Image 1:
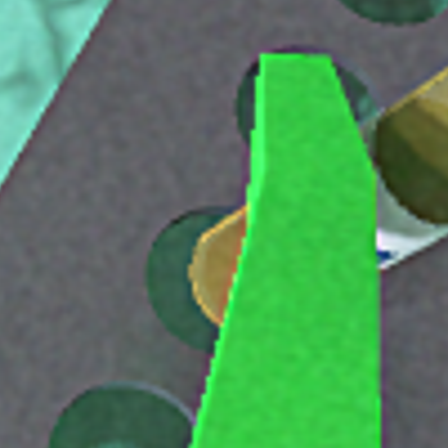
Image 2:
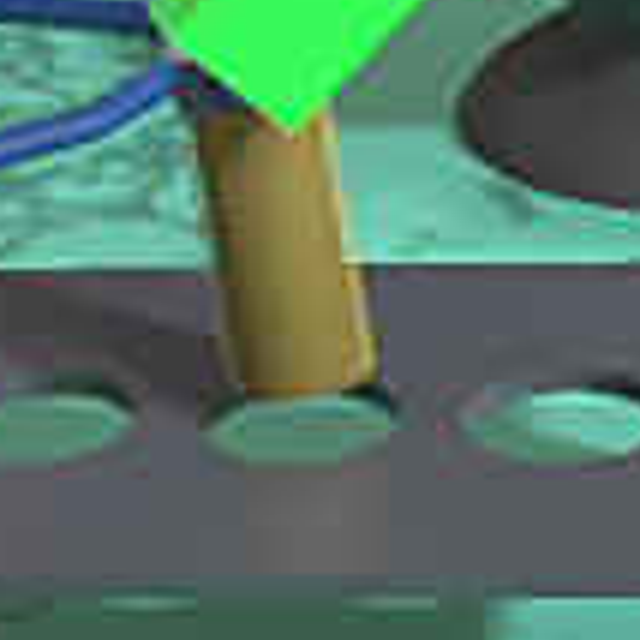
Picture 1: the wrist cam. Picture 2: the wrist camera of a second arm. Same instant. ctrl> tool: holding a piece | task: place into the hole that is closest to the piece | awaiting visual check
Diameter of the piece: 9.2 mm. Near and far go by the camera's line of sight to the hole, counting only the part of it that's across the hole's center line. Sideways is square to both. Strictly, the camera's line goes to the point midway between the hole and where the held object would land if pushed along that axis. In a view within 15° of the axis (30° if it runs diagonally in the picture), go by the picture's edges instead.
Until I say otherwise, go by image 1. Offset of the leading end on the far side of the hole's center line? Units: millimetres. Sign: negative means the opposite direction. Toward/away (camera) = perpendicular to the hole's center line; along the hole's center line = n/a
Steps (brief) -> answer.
Image 1: leading end at (238, 282), hole at (224, 279)
Image 2: leading end at (303, 386), hole at (298, 415)
Let g be the gap along the axis, d the offset away from image 1's camera, and s the offset to the right in image 1
s ≈ 1.0 mm
In image 1 it looks 0.3 mm out along the axis: 0.38 g + 0.92 d - 0.01 s = 0.3
In image 2 it looks 1.7 mm out along the axis: 0.89 g + 0.08 d + 0.46 s = 1.7
Solving: g = 1.4 mm, d = -0.2 mm
So: -0.2

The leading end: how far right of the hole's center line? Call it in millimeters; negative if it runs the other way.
1.0
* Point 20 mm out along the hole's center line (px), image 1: (275, 182)
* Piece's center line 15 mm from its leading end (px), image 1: (341, 218)
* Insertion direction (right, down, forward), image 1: [-0.09, 0.43, 0.90]
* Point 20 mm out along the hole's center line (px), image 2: (275, 114)
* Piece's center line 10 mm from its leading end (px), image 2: (274, 227)
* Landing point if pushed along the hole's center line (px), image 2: (304, 407)
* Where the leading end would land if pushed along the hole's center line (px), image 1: (234, 288)
